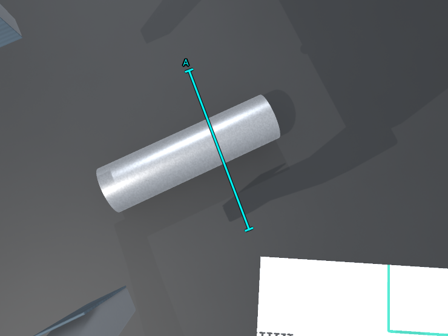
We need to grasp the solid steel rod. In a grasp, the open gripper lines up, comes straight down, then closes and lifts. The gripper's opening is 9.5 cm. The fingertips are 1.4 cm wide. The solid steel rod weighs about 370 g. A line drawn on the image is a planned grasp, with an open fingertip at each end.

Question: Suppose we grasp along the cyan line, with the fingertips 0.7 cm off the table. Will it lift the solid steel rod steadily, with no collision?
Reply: Yes.
